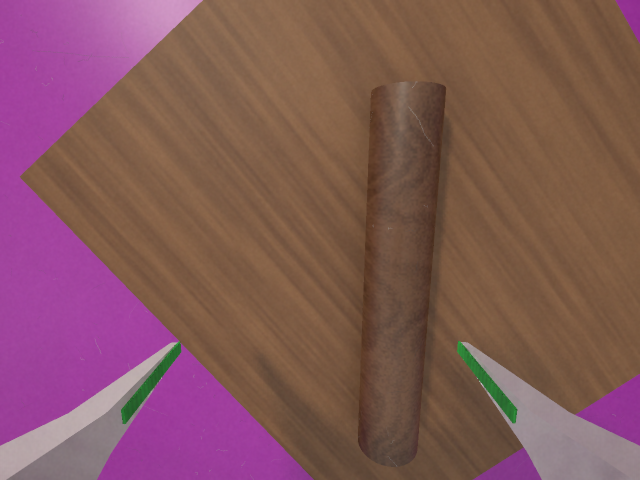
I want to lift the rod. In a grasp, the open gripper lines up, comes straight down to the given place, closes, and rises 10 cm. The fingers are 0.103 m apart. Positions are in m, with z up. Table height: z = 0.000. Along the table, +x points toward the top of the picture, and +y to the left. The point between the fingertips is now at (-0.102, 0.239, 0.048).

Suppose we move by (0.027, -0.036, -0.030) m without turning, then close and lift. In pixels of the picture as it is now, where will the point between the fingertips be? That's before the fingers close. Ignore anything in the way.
(400, 256)

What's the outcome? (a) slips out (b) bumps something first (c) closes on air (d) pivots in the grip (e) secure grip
e
